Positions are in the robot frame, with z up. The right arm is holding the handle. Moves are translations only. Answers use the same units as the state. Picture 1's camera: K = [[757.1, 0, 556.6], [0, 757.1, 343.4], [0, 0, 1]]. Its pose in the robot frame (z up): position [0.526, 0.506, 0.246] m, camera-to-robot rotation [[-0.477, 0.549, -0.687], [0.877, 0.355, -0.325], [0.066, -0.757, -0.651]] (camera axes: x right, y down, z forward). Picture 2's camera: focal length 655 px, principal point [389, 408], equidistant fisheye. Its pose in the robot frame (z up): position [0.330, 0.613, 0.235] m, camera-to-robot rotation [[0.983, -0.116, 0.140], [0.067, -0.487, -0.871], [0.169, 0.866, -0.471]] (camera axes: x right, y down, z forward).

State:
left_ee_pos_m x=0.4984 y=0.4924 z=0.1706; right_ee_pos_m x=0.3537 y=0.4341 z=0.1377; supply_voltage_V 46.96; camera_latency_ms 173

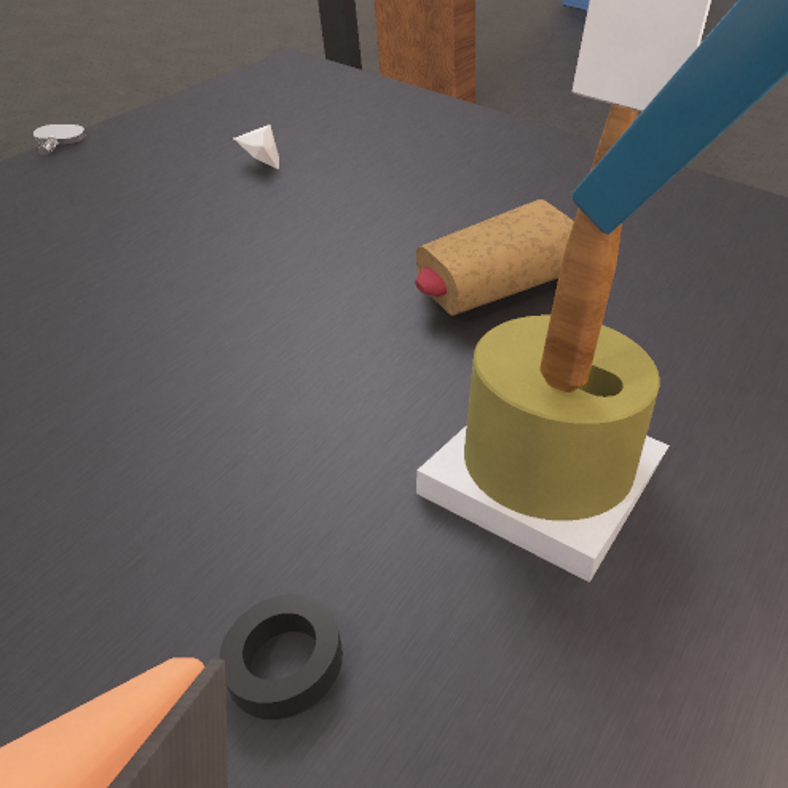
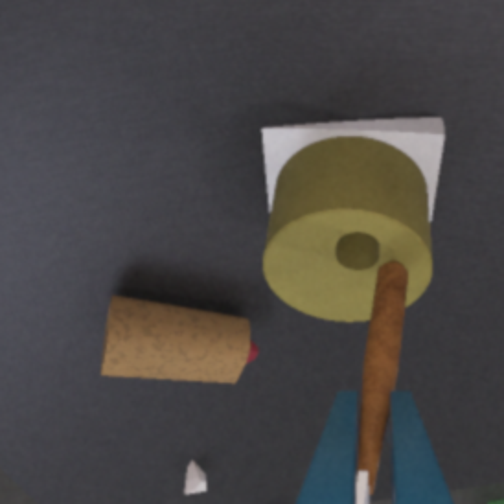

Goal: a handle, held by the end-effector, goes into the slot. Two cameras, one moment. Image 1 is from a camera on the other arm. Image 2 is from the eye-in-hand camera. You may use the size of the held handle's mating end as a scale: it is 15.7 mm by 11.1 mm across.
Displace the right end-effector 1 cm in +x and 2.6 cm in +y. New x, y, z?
x=0.3637 y=0.4601 z=0.1377
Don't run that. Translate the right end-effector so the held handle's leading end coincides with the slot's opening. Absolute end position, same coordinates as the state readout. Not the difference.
x=0.3411 y=0.4397 z=0.1328
